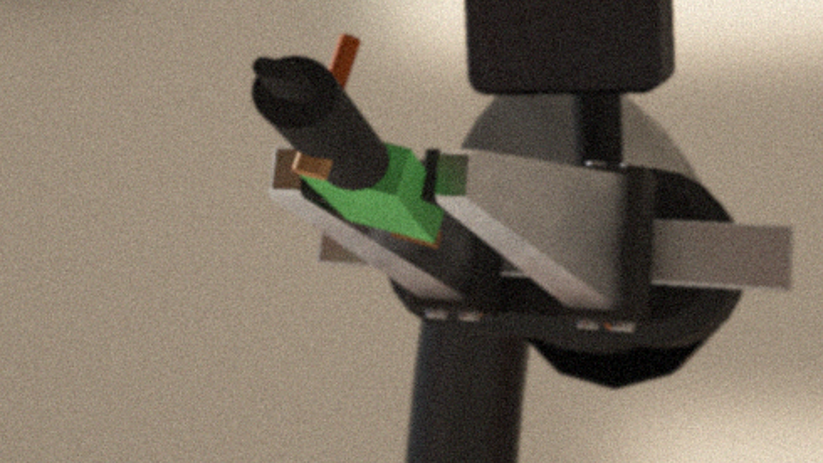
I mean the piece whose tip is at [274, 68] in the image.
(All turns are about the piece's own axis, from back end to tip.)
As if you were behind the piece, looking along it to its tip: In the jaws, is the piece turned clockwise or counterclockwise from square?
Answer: counterclockwise
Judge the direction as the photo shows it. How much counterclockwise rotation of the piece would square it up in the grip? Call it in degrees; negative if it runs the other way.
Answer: 10
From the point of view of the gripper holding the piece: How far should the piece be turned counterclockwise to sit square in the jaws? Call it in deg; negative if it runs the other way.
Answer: -10
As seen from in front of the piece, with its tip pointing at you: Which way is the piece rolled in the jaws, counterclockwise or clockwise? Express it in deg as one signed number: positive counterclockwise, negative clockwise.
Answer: -10
